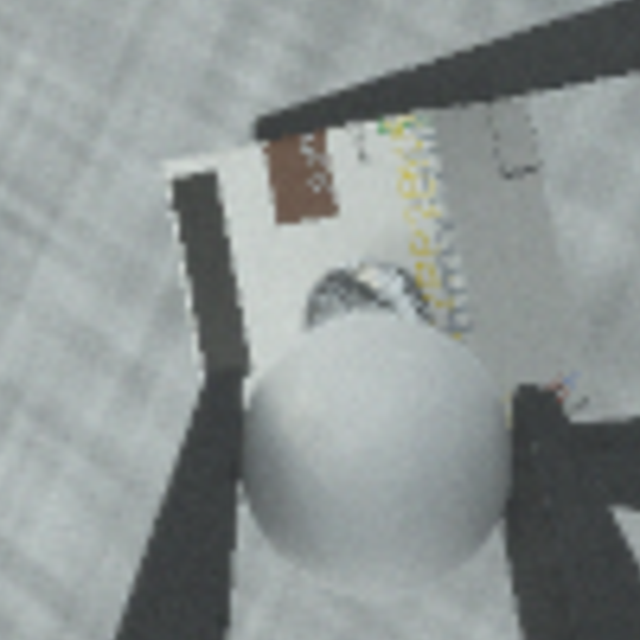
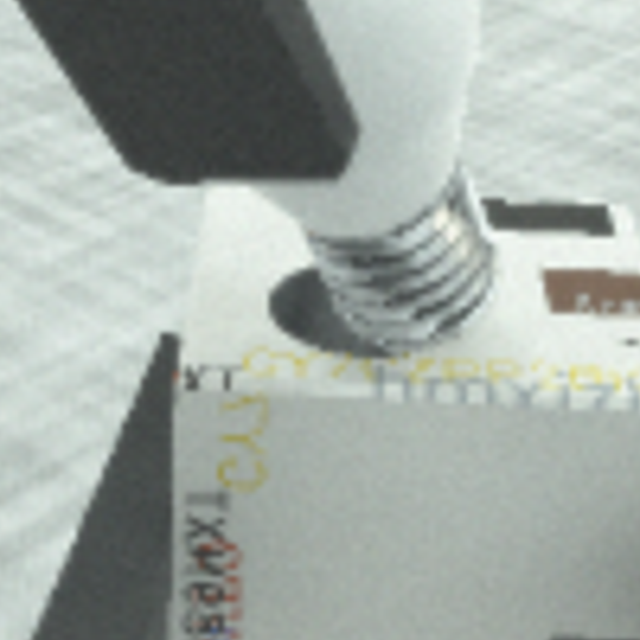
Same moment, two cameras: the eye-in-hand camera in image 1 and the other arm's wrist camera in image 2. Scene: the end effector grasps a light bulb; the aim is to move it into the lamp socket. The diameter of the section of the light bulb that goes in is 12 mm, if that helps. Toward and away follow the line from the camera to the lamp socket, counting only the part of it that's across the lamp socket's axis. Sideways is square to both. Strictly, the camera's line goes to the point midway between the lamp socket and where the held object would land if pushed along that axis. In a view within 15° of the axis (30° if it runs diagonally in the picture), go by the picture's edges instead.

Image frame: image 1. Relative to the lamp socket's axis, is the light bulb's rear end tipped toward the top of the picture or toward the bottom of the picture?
Down
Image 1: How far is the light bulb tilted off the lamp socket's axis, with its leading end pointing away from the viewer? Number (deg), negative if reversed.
14
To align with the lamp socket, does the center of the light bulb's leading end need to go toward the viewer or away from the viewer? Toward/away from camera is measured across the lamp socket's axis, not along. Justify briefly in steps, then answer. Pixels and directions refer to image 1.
Image 1: leading end at (366, 313), lamp socket at (368, 352)
Image 2: leading end at (421, 287), lamp socket at (362, 306)
Let g be the gap along the axis, d the offset away from image 1's camera, and s the offset downward in image 1
s ≈ -3.4 mm
In image 1 it looks -1.3 mm out along the axis: 0.4 g + 0.92 d + 0.02 s = -1.3
In image 2 it looks 1.6 mm out along the axis: 0.87 g + 0.48 d - 0.14 s = 1.6
Solving: g = 2.7 mm, d = -2.5 mm
=> Away
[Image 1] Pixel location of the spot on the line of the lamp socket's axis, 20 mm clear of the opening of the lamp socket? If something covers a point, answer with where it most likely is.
(283, 392)
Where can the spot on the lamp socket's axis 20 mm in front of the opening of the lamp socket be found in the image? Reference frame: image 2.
(375, 42)
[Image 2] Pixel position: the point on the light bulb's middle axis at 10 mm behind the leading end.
(378, 188)
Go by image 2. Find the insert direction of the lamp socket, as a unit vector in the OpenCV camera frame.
[-0.03, 0.96, 0.28]
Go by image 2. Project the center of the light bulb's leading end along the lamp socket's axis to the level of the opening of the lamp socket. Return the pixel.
(419, 321)
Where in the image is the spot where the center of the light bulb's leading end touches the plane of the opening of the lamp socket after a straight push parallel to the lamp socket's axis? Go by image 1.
(376, 308)
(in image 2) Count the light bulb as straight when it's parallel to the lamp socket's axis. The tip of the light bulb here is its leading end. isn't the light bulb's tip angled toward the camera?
no
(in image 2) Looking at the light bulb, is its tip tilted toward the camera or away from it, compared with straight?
away
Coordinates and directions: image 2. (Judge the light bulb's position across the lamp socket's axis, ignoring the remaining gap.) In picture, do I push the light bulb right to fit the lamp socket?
No
